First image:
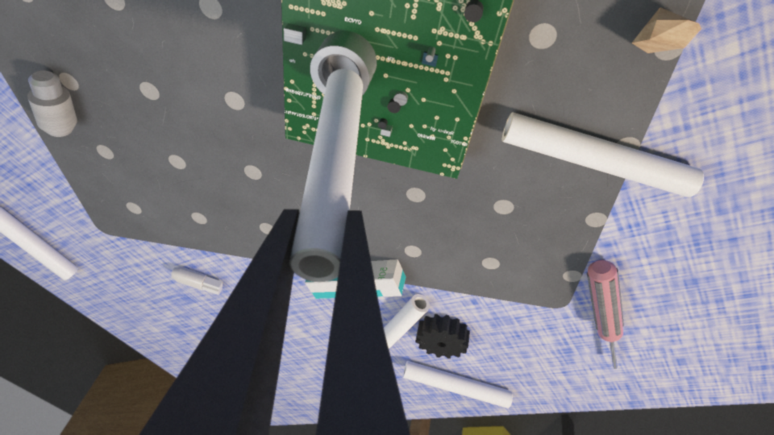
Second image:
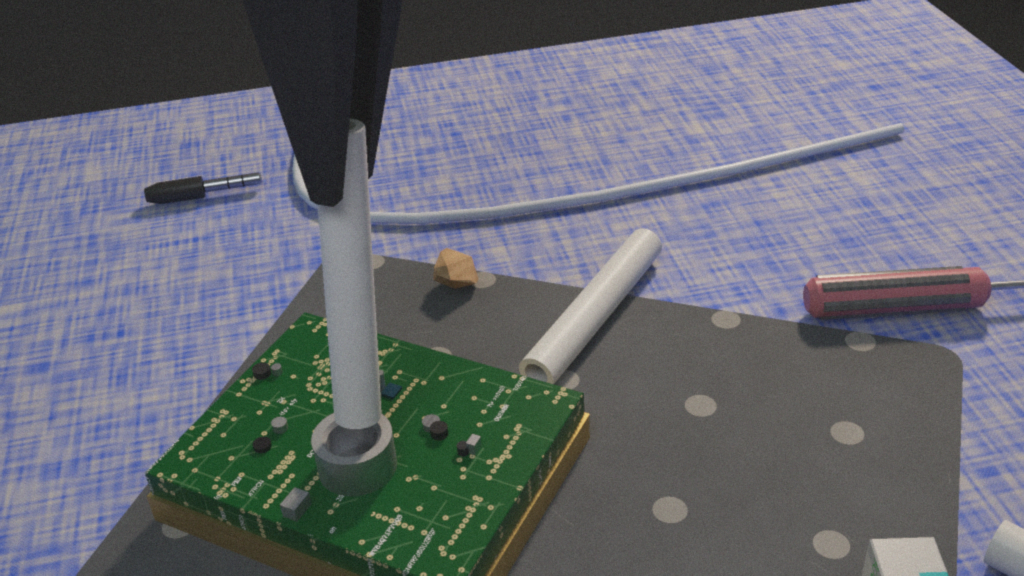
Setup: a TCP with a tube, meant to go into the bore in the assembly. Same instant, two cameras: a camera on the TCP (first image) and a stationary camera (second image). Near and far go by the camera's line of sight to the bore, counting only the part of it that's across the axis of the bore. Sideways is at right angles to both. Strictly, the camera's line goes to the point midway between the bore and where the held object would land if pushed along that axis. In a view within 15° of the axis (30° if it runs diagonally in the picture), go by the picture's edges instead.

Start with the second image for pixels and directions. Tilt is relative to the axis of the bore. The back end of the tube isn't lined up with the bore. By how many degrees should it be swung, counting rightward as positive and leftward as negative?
-6°
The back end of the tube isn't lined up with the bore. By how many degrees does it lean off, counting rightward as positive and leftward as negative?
+6°
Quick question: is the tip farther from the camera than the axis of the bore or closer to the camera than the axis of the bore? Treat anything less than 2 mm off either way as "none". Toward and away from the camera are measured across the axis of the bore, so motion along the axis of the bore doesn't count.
Farther
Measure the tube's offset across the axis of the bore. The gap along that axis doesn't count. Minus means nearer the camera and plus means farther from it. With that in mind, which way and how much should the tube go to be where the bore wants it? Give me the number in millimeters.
-2.6 mm
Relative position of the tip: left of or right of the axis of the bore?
Right
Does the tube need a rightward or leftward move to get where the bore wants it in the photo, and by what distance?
Leftward, 3.3 mm
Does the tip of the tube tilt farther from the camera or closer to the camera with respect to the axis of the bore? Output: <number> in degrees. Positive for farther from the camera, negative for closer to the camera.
-9
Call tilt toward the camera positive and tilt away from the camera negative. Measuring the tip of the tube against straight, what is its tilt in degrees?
+9°
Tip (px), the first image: (344, 85)
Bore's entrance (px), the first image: (339, 75)
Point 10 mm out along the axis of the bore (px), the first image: (333, 86)
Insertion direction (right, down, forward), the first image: [0.20, -0.69, 0.69]
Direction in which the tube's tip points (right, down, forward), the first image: [0.02, -0.71, 0.71]
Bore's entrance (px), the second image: (351, 435)
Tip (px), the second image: (358, 415)
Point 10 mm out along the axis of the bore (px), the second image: (347, 413)
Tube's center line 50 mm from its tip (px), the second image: (349, 284)
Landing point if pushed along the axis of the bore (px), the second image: (360, 428)
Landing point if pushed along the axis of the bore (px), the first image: (348, 78)
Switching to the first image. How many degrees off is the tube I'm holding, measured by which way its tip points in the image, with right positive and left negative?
-9°
